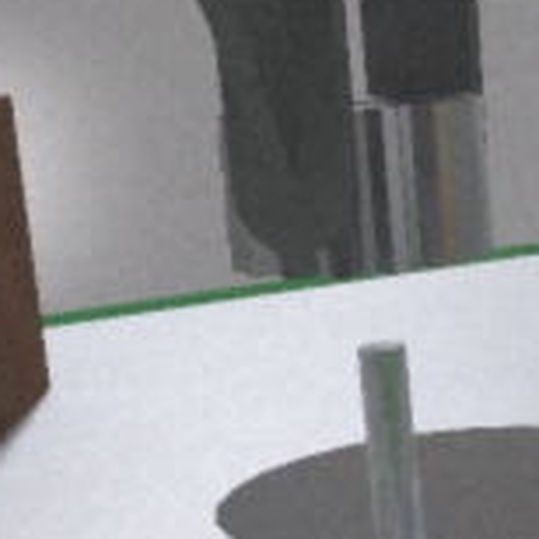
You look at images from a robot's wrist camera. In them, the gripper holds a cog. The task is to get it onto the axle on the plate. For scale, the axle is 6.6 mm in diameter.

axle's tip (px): (381, 345)
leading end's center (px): (362, 259)
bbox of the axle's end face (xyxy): [356, 340, 406, 351]
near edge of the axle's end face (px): (382, 350)
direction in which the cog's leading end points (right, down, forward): [0.07, 0.98, 0.18]
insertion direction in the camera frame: [0.08, 0.98, 0.20]
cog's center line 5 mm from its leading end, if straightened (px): (359, 221)
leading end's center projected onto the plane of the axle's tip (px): (372, 350)
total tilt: 2 degrees
